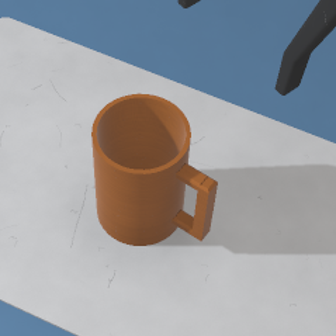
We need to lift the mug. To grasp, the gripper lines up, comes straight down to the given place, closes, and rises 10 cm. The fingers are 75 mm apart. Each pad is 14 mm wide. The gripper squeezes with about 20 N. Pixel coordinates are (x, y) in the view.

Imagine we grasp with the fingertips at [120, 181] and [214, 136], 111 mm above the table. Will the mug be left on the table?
Yes.
